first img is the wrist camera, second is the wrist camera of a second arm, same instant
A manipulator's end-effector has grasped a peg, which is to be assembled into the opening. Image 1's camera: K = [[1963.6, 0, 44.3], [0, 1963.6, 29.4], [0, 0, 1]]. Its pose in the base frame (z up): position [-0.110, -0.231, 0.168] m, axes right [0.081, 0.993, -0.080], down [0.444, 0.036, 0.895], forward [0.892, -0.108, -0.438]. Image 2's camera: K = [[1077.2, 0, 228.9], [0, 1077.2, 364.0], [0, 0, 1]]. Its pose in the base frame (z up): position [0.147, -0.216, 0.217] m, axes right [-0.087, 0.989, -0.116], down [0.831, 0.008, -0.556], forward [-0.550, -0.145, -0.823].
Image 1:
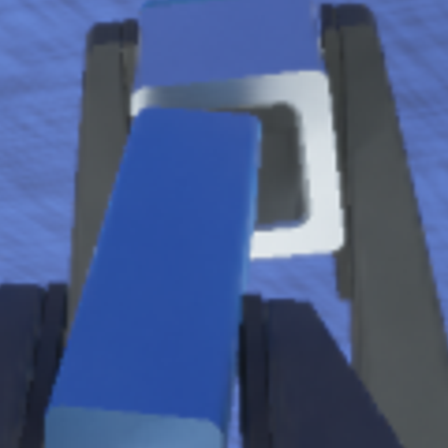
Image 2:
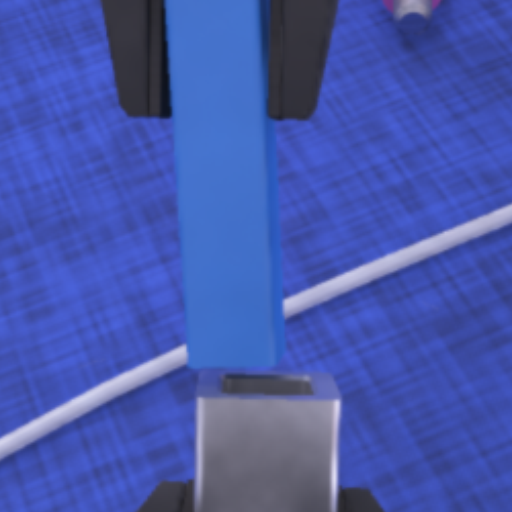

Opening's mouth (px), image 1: (238, 170)
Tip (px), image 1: (195, 168)
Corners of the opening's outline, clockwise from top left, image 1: (168, 117), (295, 105), (307, 222), (182, 233)
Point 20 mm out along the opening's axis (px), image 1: (242, 256)
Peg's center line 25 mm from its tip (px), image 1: (172, 282)
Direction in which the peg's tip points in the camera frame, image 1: [0.15, -0.31, 0.94]
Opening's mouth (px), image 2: (267, 384)
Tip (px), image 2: (238, 359)
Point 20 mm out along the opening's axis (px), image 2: (271, 236)
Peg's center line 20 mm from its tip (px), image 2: (230, 211)
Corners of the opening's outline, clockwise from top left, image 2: (222, 374), (309, 376), (315, 394), (221, 392)
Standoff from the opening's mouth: 3.1 mm
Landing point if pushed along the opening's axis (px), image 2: (237, 380)
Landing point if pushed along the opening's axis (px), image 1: (195, 157)
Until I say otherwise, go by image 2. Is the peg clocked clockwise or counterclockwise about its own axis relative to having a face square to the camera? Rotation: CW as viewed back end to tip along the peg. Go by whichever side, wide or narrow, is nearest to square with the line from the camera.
Clockwise
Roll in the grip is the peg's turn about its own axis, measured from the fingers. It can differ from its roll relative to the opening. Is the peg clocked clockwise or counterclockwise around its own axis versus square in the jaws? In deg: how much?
0°
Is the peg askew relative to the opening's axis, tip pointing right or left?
Right
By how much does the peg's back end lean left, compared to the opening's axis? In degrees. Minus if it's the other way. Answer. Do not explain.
+4
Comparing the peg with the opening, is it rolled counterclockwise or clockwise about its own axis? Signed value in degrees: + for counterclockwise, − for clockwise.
-9
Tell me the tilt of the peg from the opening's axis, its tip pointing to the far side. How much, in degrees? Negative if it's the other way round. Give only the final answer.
0
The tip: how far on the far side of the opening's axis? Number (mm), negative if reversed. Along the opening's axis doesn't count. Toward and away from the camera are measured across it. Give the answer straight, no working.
+1.7
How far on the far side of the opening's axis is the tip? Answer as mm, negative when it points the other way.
+1.7
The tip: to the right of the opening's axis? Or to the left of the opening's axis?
Left
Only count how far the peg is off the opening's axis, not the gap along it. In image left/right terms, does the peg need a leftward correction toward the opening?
No
